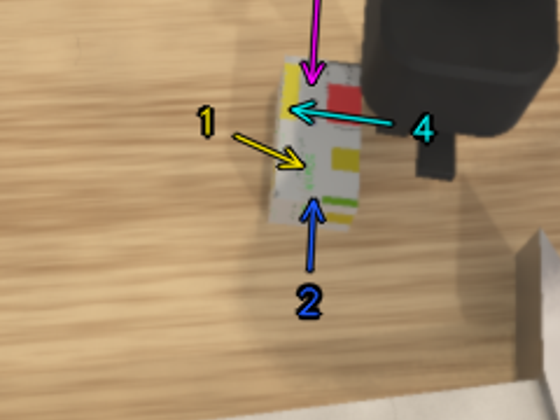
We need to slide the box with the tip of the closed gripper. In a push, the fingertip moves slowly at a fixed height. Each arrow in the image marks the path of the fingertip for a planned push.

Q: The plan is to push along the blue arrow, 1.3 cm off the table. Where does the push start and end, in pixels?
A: From [309, 270] to [313, 201]

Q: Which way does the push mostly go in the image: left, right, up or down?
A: up

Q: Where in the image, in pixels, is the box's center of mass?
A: [315, 142]

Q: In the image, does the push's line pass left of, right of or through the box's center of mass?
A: Through it

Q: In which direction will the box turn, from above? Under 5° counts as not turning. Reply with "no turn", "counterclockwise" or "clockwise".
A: no turn
